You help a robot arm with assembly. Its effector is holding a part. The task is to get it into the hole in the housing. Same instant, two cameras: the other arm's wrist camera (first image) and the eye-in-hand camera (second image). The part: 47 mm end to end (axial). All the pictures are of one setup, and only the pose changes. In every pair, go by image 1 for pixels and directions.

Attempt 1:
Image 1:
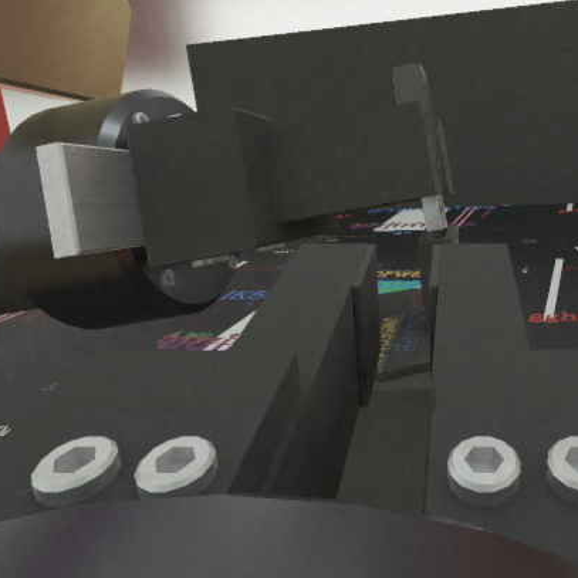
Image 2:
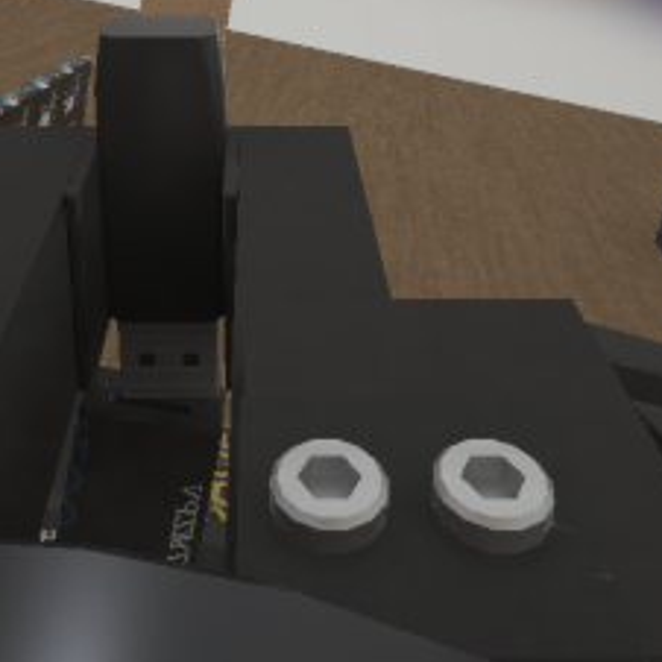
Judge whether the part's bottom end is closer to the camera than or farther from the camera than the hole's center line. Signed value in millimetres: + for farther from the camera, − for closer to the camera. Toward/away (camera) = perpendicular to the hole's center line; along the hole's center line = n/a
-1.8

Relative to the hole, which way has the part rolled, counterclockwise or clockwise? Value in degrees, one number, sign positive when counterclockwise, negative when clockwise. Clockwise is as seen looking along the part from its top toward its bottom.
0
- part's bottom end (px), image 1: (437,229)
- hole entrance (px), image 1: (437,232)
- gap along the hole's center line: 1.4 mm

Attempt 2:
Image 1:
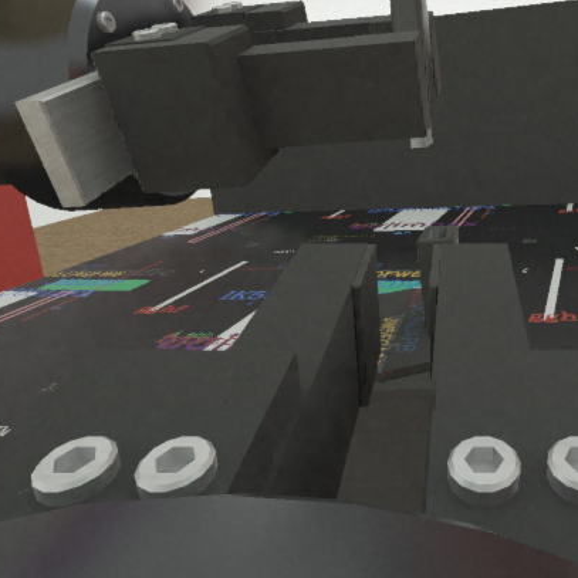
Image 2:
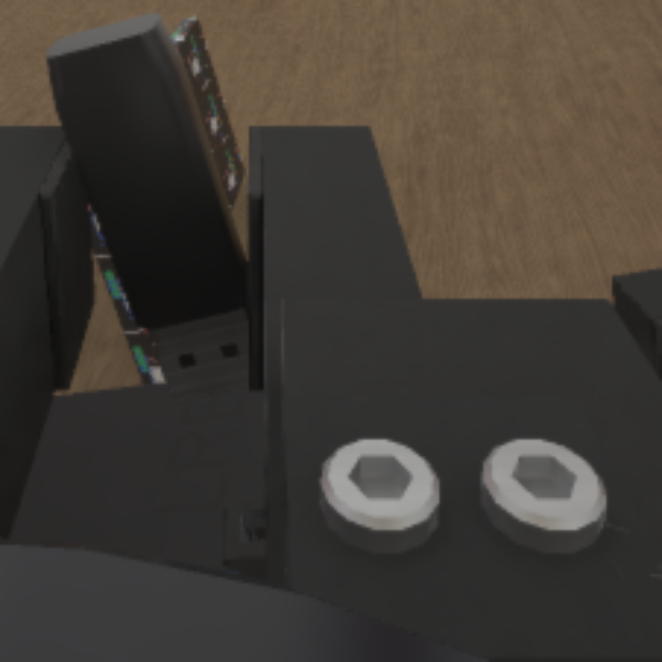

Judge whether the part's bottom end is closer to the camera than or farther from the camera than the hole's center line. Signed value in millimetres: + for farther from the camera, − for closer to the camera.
+1.8

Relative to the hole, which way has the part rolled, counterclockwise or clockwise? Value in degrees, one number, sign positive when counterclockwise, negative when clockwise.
0
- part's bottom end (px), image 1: (422,146)
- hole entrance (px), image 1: (437,232)
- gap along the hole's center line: 25.4 mm

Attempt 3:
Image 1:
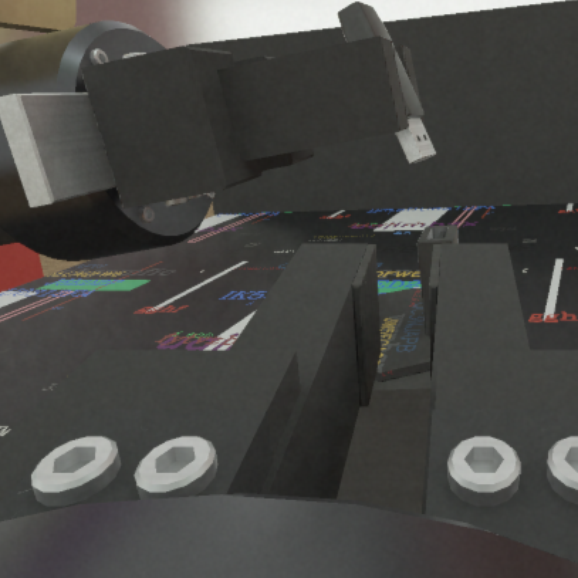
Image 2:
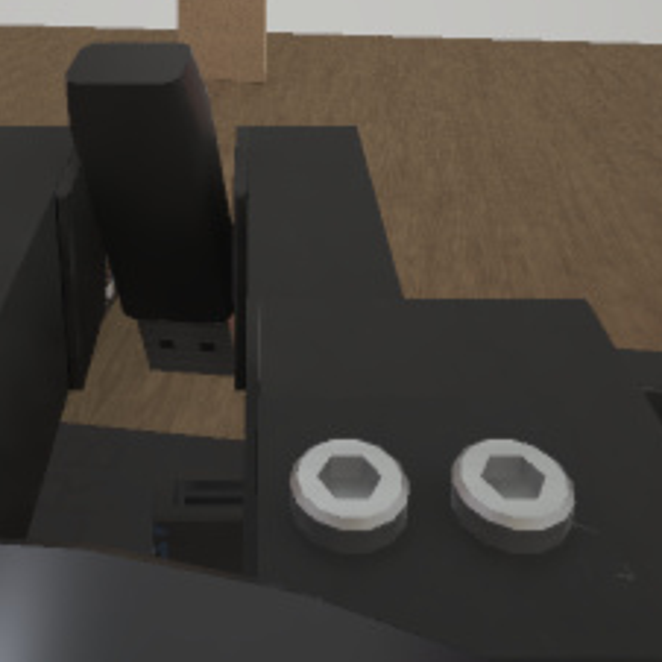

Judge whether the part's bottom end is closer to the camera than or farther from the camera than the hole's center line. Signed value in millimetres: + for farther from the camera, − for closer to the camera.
+2.8

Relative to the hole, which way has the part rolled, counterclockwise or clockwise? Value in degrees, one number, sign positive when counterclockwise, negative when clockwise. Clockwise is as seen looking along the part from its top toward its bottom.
-12
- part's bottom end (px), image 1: (423,159)
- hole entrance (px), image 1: (437,232)
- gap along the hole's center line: 21.5 mm

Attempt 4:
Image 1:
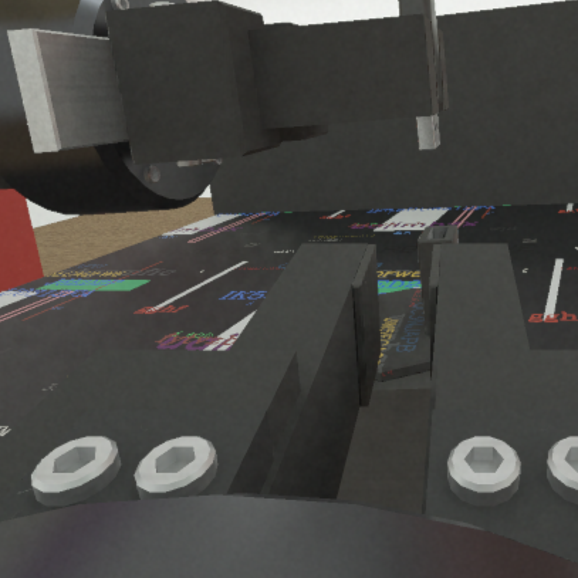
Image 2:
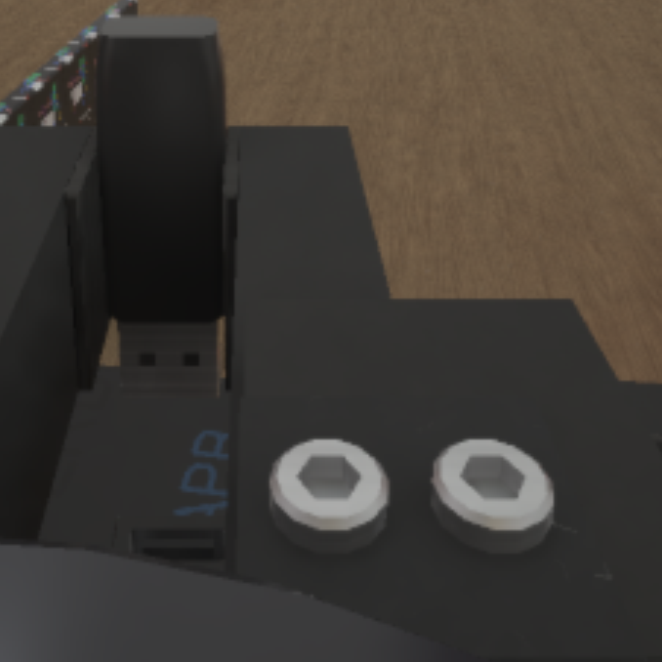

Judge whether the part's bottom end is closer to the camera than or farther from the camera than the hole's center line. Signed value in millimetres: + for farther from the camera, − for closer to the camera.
0.0

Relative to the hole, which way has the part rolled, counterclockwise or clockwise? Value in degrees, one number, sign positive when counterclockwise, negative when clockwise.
0
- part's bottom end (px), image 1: (430,147)
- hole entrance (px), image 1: (437,232)
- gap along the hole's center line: 24.9 mm

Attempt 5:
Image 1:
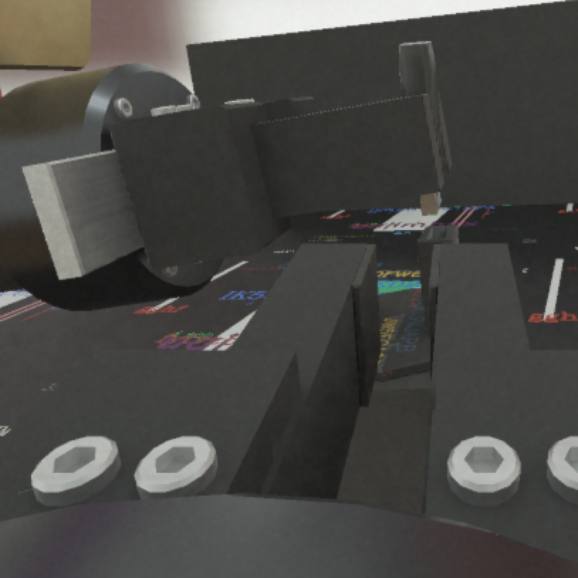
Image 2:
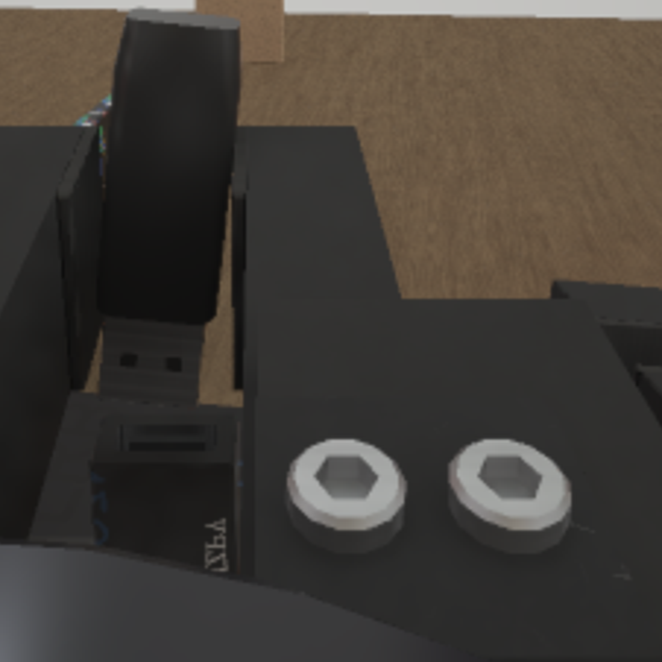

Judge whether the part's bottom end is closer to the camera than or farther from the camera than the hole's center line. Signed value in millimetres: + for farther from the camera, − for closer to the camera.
+1.8

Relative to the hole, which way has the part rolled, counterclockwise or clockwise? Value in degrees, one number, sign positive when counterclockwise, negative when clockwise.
+1
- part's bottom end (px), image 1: (431,208)
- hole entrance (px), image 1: (437,232)
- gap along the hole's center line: 7.0 mm
